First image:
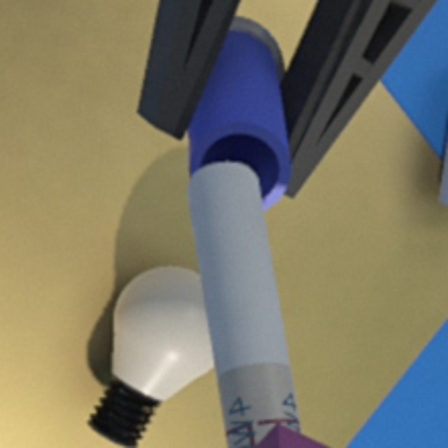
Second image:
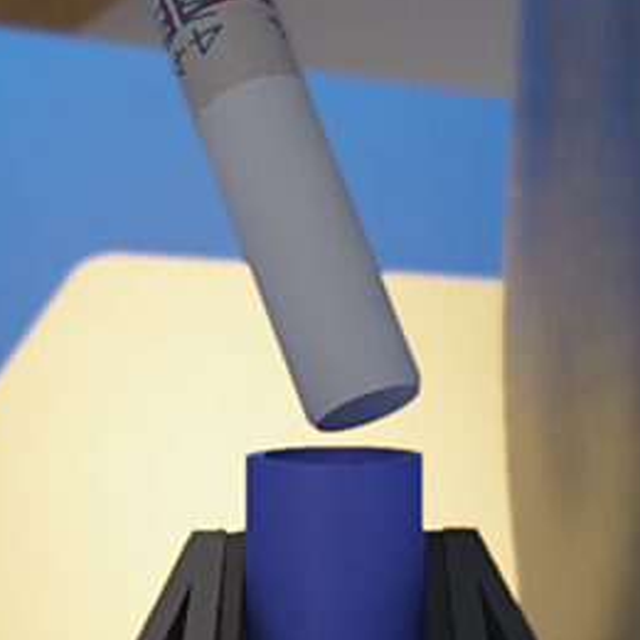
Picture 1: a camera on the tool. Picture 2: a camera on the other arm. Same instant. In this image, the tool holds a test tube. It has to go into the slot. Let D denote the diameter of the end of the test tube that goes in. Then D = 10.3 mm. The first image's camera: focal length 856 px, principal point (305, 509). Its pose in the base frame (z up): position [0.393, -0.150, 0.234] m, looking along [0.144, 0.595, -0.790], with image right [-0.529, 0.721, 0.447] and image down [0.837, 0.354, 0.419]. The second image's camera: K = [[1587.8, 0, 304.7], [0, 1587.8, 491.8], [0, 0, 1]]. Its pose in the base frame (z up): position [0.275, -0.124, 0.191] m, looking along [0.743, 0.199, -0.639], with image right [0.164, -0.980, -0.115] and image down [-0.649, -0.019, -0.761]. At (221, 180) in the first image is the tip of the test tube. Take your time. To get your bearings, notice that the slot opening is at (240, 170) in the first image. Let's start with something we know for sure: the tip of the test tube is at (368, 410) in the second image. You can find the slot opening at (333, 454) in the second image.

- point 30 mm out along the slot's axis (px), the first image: (251, 306)
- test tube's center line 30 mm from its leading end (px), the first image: (254, 381)
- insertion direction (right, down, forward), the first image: [-0.09, -0.80, 0.59]
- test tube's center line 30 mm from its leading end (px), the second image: (248, 100)
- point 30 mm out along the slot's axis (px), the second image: (331, 80)
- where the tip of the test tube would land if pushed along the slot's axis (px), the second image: (368, 452)
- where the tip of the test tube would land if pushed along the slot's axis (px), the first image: (220, 166)

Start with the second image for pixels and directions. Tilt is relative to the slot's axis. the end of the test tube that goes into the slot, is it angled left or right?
right

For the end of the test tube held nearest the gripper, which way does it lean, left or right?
left

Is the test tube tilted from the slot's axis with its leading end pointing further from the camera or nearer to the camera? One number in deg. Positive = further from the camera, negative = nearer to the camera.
-22

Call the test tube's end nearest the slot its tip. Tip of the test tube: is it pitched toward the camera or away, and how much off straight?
Toward, 22°

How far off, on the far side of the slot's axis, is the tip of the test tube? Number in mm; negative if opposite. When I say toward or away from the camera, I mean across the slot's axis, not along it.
0.7

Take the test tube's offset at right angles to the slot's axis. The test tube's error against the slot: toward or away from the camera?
Away

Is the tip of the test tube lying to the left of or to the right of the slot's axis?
right

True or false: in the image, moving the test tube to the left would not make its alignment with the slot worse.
True

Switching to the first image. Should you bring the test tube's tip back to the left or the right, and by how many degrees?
The right, 5°
